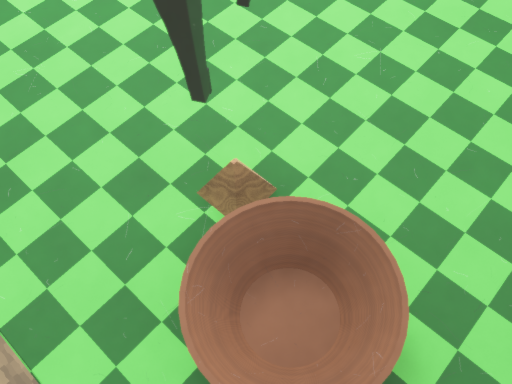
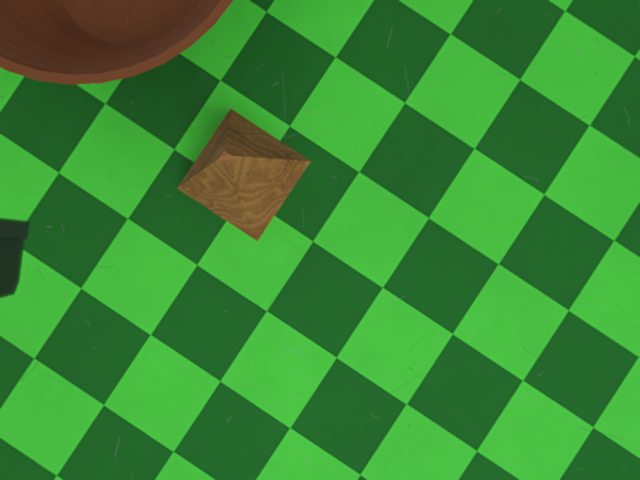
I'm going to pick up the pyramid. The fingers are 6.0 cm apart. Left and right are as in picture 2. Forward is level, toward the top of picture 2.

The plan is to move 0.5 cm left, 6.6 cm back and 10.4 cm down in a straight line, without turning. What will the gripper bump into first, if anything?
Nothing
